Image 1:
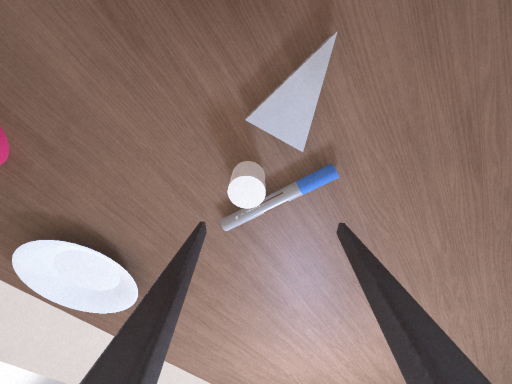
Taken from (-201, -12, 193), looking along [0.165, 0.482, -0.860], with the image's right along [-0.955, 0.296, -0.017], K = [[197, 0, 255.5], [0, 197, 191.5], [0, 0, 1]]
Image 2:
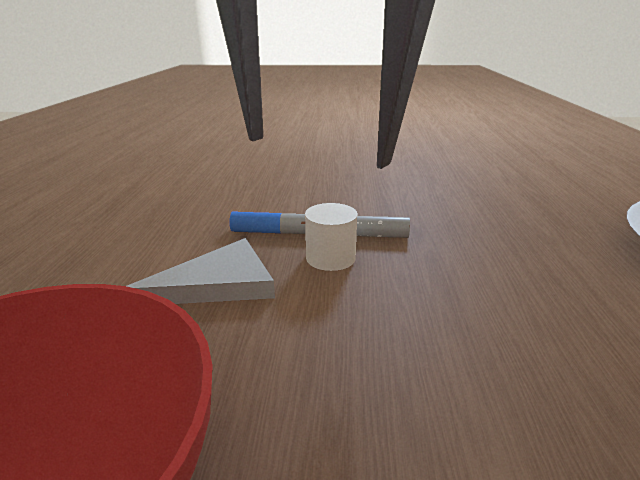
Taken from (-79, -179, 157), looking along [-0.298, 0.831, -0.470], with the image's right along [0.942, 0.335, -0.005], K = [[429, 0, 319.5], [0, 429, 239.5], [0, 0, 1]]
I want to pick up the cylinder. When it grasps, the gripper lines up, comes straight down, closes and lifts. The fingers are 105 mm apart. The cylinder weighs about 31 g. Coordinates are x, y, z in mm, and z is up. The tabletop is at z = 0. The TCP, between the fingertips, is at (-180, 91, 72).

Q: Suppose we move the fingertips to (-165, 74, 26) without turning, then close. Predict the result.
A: It's held firmly, and lifts cleanly.

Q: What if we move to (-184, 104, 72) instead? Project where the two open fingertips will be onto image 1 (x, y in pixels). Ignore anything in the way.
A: (216, 237) and (343, 238)

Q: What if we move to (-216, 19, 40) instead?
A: (219, 114) and (363, 114)
